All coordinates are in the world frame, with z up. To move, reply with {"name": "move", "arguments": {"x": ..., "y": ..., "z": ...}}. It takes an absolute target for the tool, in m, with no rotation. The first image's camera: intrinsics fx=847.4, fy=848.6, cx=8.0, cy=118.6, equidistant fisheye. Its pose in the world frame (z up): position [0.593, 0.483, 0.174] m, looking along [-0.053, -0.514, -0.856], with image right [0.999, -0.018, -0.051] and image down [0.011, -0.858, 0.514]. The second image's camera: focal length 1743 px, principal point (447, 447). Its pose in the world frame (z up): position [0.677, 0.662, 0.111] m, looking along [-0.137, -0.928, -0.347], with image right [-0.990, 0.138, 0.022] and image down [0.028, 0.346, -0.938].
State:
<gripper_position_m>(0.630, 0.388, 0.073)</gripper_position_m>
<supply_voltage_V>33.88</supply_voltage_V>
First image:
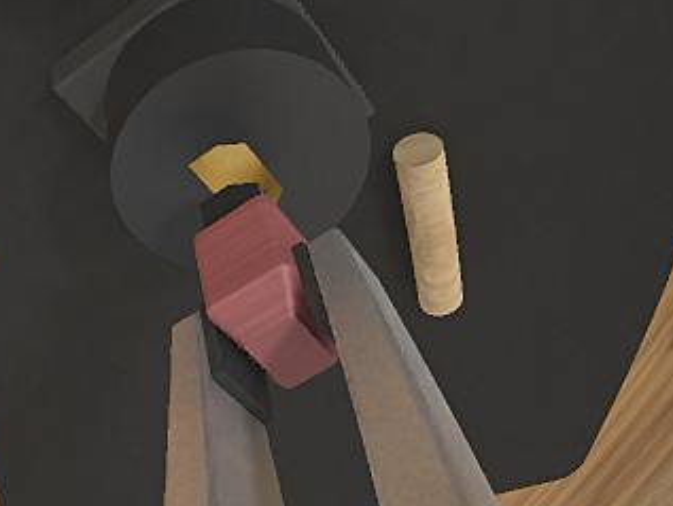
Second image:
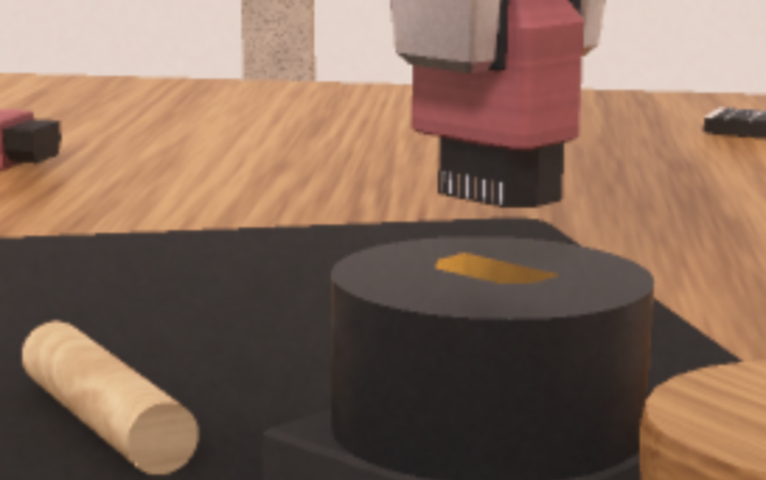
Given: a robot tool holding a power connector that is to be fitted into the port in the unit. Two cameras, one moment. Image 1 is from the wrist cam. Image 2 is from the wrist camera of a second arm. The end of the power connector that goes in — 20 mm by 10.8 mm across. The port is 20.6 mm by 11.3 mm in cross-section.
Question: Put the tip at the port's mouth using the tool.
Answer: {"name": "move", "arguments": {"x": 0.630, "y": 0.388, "z": 0.061}}
